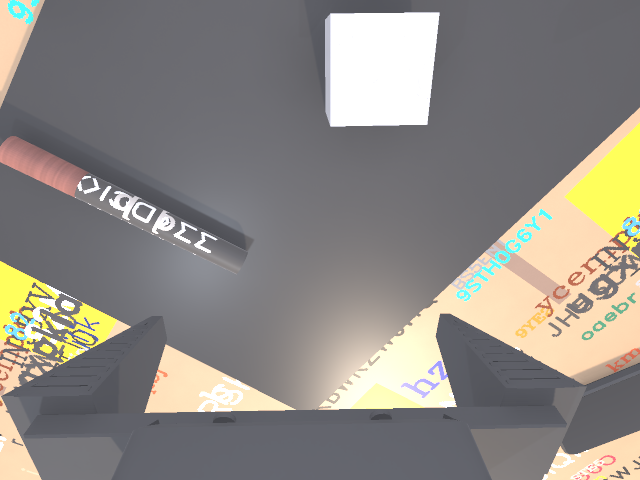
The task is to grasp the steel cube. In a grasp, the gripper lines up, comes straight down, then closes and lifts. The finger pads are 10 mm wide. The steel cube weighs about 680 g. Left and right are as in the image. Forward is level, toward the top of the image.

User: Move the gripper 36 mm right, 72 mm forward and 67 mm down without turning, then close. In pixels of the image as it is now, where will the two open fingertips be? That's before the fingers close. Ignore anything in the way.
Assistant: [272, 82] and [495, 86]

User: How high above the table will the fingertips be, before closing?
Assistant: 51 mm

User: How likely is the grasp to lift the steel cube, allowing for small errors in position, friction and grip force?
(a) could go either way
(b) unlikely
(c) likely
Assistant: b
